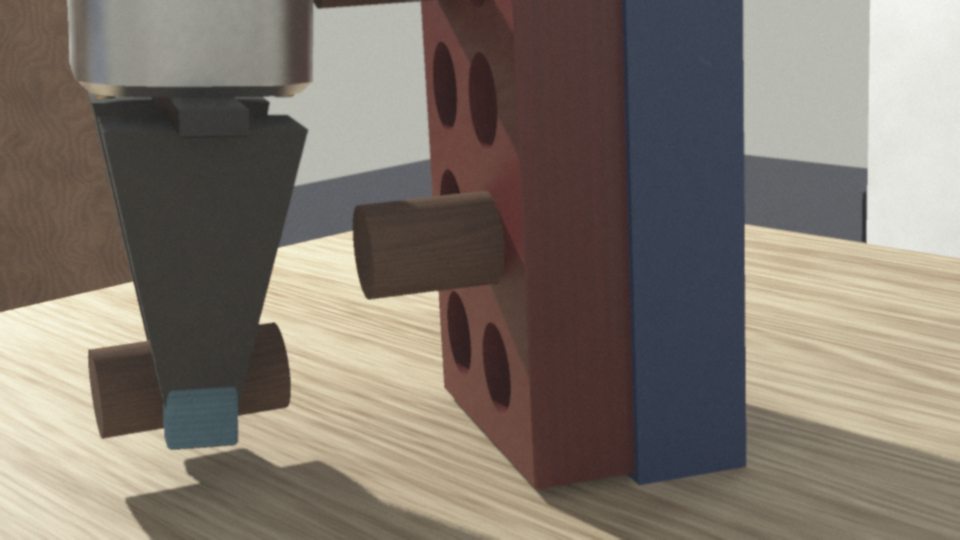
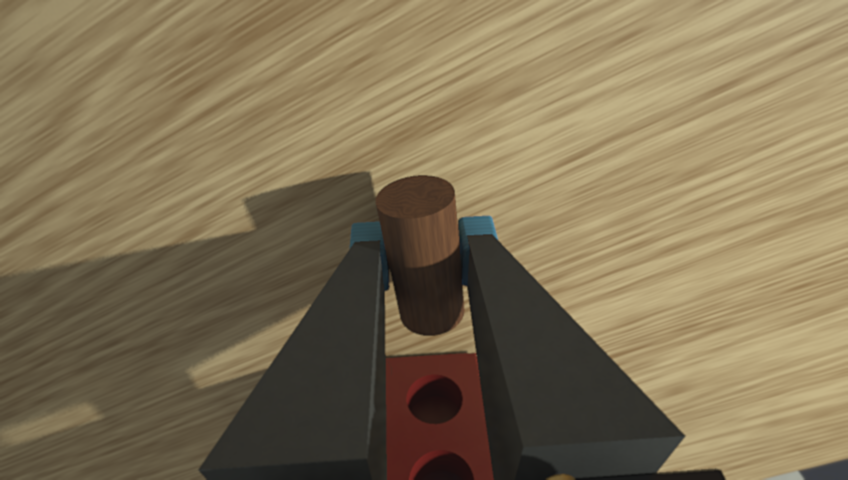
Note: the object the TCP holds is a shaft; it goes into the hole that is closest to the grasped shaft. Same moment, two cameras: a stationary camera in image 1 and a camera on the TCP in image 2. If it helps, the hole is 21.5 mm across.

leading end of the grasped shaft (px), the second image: (432, 310)
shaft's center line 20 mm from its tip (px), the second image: (425, 263)
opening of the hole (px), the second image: (434, 398)
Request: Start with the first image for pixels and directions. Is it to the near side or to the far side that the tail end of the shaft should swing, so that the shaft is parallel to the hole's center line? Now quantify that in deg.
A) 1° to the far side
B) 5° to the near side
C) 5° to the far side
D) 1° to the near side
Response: C
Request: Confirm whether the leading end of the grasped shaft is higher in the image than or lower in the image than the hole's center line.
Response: lower
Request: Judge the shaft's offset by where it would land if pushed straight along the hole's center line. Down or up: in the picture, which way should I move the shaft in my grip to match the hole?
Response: up
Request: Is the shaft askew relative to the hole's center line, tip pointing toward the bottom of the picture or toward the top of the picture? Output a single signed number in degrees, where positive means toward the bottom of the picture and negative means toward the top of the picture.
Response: -1
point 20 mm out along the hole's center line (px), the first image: (381, 343)
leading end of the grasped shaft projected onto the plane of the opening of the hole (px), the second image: (434, 394)
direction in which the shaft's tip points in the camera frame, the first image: [0.93, -0.13, 0.35]
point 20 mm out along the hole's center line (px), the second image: (433, 365)
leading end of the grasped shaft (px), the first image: (279, 364)
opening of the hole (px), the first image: (458, 333)
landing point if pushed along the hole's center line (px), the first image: (459, 340)
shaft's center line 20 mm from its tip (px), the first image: (198, 377)
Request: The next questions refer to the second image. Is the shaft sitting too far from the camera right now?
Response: Yes
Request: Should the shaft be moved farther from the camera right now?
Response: No
